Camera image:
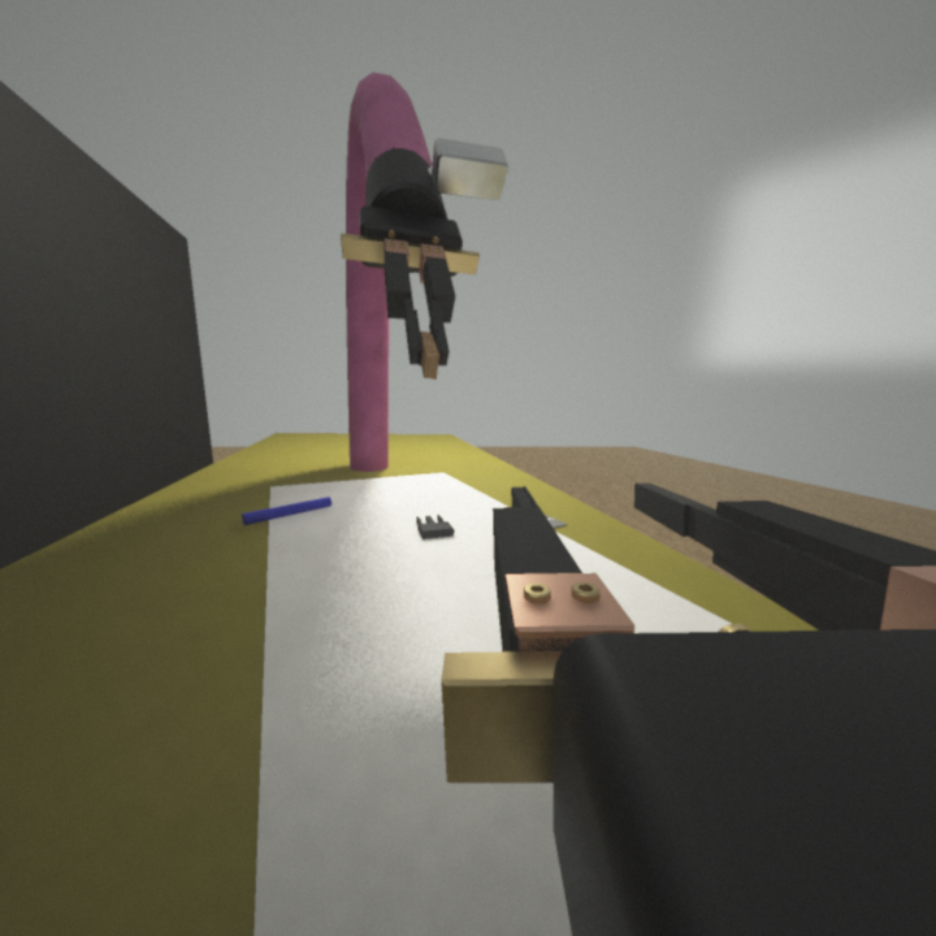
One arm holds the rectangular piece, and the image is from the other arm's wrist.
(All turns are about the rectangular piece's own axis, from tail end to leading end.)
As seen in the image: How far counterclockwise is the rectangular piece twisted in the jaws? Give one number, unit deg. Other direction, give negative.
-4
